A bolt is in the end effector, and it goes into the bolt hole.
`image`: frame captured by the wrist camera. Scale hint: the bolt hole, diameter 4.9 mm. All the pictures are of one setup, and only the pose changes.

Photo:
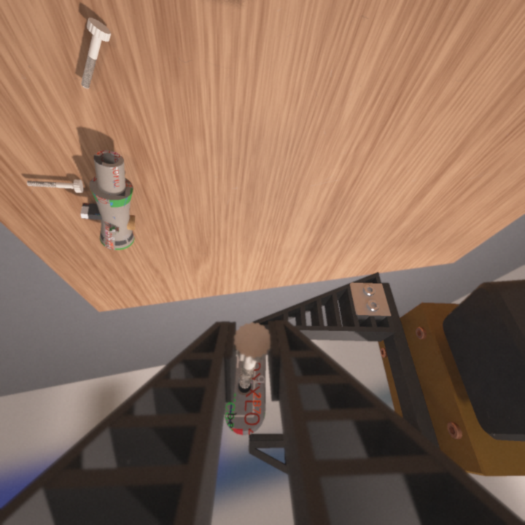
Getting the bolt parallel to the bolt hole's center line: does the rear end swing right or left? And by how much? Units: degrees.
Left, 5°

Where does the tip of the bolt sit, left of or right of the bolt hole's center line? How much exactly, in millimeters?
0 mm

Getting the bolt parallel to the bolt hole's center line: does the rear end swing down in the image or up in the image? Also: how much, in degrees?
Down, 10°

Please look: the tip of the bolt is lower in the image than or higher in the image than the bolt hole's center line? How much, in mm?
0 mm

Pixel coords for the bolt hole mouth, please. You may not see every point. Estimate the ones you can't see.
[244, 385]

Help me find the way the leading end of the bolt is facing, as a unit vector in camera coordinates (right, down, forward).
[-0.12, 0.68, 0.72]

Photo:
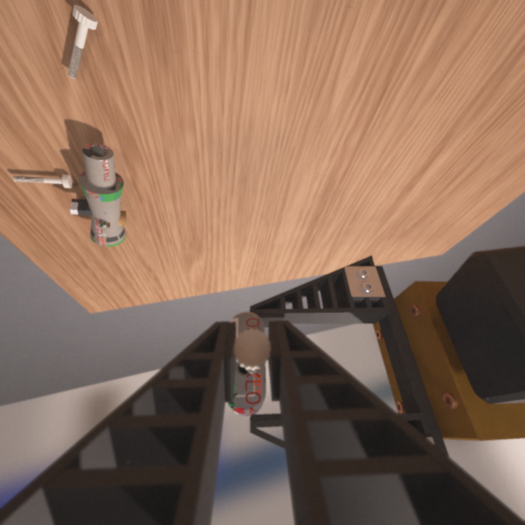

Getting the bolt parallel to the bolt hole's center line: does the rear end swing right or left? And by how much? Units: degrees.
0°

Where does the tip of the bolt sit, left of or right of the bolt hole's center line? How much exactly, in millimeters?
Right, 3 mm

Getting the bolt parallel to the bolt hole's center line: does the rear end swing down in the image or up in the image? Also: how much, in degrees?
Up, 2°

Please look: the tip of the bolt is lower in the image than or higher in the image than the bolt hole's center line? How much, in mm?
Lower, 1 mm

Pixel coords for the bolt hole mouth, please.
[244, 366]

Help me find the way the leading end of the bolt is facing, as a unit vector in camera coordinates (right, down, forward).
[-0.04, 0.52, 0.85]

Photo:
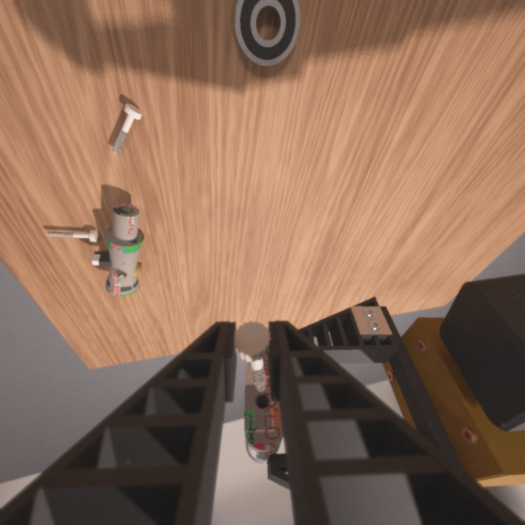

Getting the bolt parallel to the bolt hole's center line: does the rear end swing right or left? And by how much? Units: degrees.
Right, 5°

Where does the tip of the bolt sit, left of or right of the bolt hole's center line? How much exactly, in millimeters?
Left, 1 mm

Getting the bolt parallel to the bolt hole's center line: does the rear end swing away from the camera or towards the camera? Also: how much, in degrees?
Away, 1°

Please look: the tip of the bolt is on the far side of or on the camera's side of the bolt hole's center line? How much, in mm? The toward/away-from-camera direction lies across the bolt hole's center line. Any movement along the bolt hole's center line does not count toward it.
Far side, 1 mm

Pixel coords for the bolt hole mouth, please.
[262, 400]

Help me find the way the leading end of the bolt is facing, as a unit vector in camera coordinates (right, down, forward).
[0.06, 0.72, 0.70]

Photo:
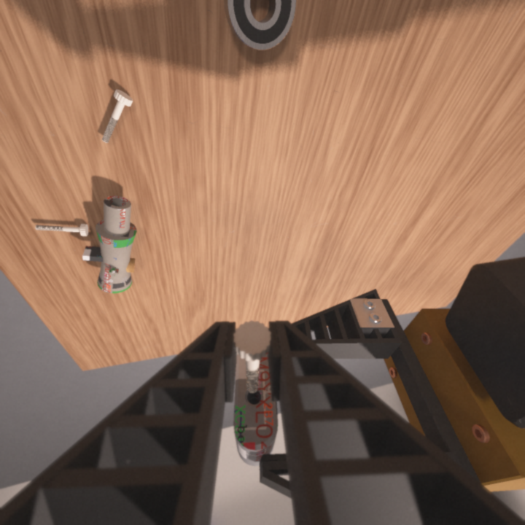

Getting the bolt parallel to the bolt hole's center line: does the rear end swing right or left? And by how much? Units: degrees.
0°

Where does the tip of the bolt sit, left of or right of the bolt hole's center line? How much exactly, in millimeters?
Left, 1 mm

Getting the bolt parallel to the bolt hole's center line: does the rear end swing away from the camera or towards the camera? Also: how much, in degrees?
0°

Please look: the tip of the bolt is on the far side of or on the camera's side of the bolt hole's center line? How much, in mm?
Far side, 2 mm

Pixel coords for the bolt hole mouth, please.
[254, 396]

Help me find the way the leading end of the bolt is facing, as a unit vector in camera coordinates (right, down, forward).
[-0.03, 0.73, 0.68]

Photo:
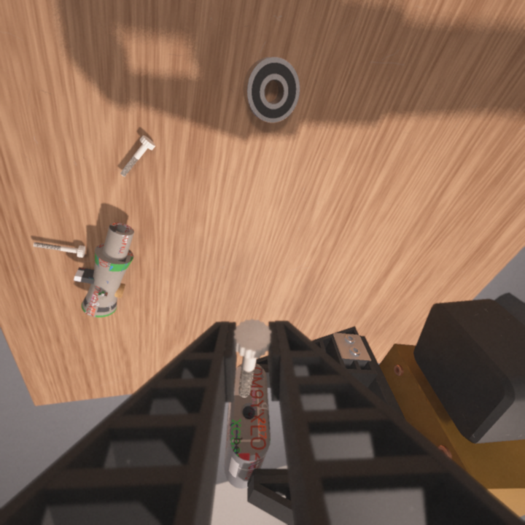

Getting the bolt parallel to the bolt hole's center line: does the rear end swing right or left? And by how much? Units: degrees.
Right, 1°

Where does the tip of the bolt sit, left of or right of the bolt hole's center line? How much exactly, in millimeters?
Left, 3 mm

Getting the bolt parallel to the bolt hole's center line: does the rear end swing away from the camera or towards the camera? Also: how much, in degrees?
Away, 6°

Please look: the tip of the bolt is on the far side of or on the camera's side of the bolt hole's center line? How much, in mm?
Camera's side, 2 mm

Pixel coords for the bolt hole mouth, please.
[249, 411]

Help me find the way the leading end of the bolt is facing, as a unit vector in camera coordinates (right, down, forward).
[-0.12, 0.77, 0.63]

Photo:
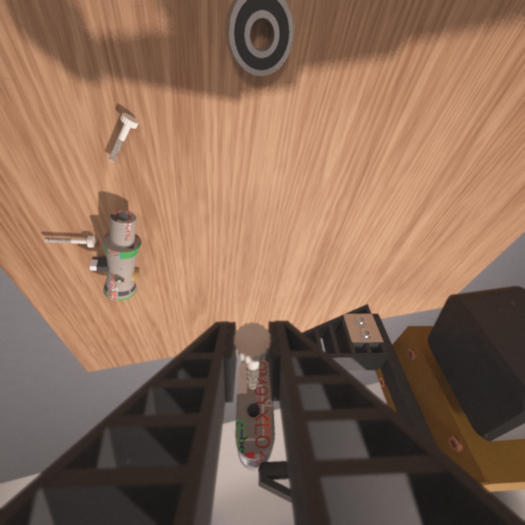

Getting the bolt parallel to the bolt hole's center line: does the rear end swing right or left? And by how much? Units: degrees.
0°

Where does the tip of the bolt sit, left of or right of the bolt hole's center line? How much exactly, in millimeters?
0 mm

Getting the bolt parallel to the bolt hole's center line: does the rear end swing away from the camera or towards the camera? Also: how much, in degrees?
Away, 3°

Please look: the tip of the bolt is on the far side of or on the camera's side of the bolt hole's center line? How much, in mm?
Far side, 3 mm

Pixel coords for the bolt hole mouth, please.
[253, 409]

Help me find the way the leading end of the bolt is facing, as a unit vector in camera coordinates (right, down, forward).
[-0.03, 0.69, 0.72]

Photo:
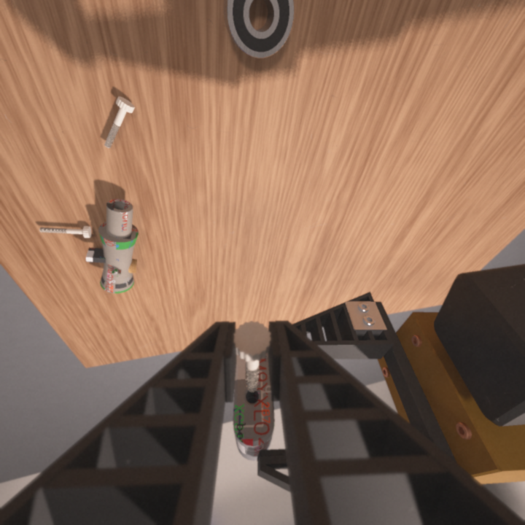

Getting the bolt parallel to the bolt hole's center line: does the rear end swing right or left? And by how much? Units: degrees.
0°

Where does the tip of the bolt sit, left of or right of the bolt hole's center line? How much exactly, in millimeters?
0 mm

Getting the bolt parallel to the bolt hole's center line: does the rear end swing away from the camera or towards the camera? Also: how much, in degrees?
0°

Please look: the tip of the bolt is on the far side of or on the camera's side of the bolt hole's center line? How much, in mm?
0 mm

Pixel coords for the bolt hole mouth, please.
[252, 395]

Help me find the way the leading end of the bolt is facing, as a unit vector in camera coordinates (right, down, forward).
[-0.03, 0.72, 0.69]

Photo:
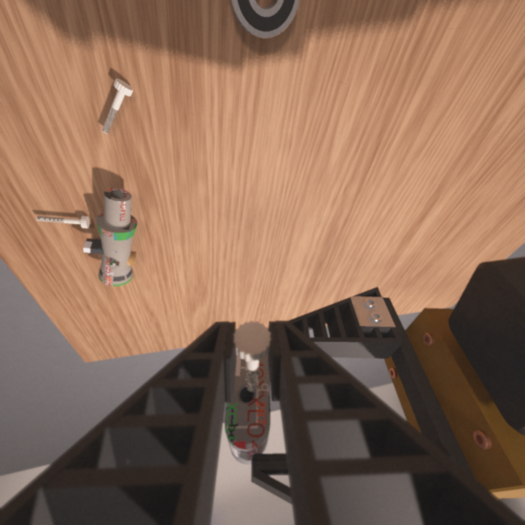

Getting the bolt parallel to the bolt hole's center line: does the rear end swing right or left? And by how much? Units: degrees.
0°

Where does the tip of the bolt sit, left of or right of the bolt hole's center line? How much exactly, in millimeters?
Right, 2 mm

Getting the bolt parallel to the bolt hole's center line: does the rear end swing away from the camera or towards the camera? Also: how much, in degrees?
0°

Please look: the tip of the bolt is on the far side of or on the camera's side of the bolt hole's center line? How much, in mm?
Far side, 2 mm

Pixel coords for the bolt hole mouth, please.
[246, 393]

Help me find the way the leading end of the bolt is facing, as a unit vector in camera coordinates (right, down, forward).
[-0.03, 0.72, 0.69]
